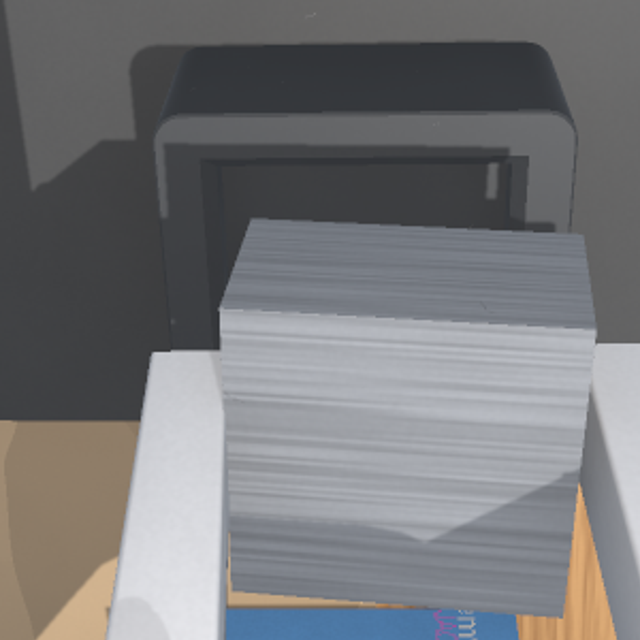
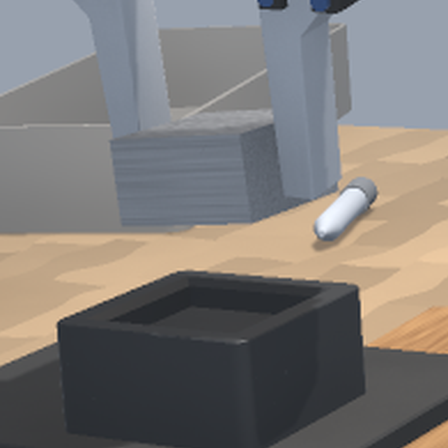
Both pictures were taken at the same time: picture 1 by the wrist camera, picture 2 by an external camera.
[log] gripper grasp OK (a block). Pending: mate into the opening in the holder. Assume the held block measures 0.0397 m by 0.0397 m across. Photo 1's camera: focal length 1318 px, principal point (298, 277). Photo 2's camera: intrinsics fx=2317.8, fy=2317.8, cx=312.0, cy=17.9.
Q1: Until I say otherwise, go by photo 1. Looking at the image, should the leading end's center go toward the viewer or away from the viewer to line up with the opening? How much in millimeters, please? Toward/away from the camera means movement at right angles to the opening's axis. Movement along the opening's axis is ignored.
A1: Away, 4 mm
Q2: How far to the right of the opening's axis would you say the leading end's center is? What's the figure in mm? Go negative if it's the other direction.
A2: 6
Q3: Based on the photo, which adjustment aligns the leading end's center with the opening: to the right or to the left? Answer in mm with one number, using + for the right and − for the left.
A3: -6
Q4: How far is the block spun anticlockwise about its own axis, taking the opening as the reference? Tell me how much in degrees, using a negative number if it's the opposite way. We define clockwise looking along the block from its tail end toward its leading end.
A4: -1
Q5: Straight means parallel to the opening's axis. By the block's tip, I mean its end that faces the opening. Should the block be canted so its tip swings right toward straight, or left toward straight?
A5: Left
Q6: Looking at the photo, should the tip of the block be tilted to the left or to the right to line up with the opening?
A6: To the left.
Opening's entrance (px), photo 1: (364, 299)
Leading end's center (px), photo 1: (409, 366)
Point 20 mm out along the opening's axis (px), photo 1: (364, 376)
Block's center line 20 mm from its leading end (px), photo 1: (400, 460)
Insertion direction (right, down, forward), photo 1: [0.04, -0.49, 0.87]
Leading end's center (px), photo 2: (231, 208)
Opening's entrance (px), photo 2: (209, 303)
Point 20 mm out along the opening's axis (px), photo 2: (204, 226)
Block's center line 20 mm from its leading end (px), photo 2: (220, 130)
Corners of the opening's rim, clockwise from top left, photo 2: (96, 317), (188, 278), (320, 289), (232, 330)
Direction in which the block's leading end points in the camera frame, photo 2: [0.13, 0.99, 0.08]
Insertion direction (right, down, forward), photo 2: [0.07, 0.99, 0.13]
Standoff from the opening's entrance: 24 mm
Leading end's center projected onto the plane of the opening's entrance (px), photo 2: (237, 301)
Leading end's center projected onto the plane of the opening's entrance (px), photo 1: (404, 275)
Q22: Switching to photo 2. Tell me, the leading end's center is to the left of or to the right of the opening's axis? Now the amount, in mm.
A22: Right, 7 mm
